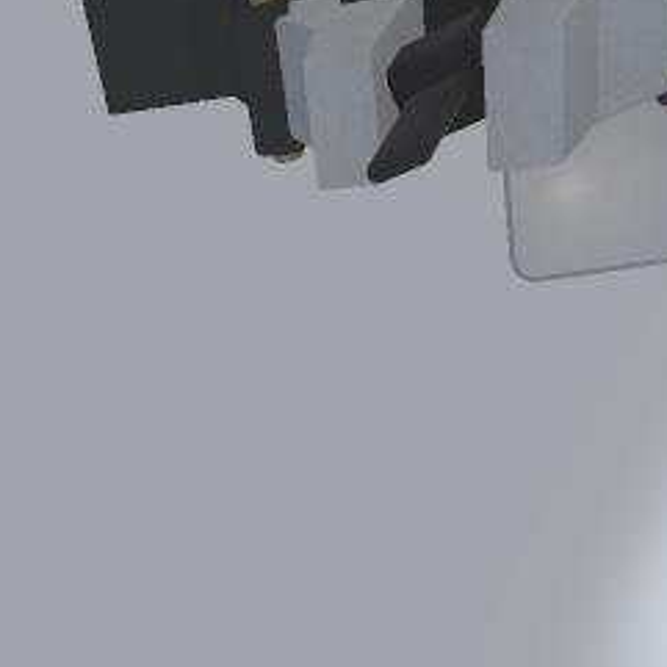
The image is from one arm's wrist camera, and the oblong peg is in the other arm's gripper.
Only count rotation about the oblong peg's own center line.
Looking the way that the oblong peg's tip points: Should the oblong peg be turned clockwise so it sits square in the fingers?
No

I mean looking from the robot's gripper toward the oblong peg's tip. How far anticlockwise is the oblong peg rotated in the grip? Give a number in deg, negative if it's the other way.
-18.4

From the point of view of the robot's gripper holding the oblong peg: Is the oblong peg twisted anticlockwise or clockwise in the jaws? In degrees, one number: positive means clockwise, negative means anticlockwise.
18.4
